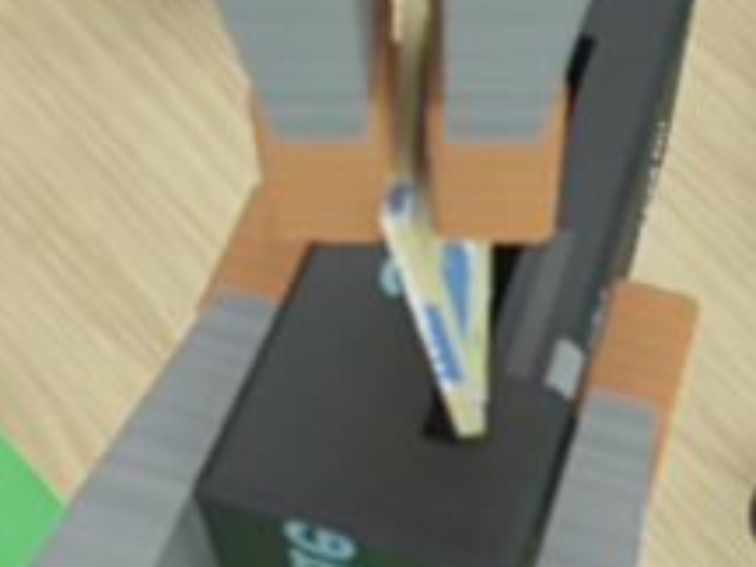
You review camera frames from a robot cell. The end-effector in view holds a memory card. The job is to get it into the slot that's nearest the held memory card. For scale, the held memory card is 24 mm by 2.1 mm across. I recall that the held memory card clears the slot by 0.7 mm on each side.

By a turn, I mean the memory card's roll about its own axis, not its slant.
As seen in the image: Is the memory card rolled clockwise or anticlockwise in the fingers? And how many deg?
2° clockwise
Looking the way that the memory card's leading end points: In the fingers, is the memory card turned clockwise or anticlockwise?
clockwise
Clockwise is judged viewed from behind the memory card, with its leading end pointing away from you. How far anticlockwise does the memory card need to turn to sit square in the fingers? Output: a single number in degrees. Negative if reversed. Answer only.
+2
